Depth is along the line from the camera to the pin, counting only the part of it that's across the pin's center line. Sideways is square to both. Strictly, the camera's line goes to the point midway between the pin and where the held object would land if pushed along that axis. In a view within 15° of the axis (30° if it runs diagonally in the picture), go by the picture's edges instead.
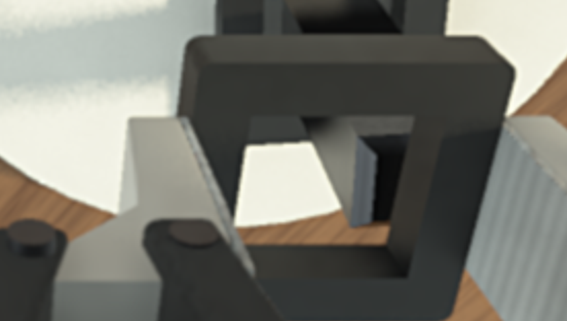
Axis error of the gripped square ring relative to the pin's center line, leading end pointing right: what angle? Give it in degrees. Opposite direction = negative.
-4
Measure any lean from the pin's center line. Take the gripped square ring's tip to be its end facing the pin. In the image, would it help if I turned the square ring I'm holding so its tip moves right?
Yes
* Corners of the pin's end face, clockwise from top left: [375, 155], [457, 151], [449, 218], [370, 222]
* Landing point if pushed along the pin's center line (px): [299, 136]
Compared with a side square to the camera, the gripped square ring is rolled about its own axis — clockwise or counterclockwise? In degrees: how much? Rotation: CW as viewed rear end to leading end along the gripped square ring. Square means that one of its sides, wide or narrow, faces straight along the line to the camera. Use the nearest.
Clockwise, 35 deg
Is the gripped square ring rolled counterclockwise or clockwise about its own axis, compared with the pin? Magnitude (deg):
Clockwise, 6 deg
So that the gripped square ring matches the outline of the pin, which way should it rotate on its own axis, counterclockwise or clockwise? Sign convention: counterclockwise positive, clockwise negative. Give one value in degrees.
6
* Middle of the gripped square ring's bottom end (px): [312, 167]
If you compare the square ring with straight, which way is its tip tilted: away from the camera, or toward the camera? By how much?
Toward the camera, 3 degrees
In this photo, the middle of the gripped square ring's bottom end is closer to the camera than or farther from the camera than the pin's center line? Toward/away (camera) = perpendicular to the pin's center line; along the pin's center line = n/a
Closer
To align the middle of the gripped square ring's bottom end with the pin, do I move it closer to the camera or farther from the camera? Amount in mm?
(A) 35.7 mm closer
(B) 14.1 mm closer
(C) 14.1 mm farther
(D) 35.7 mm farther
C
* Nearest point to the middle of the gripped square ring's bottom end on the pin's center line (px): [432, 220]
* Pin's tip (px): [413, 187]
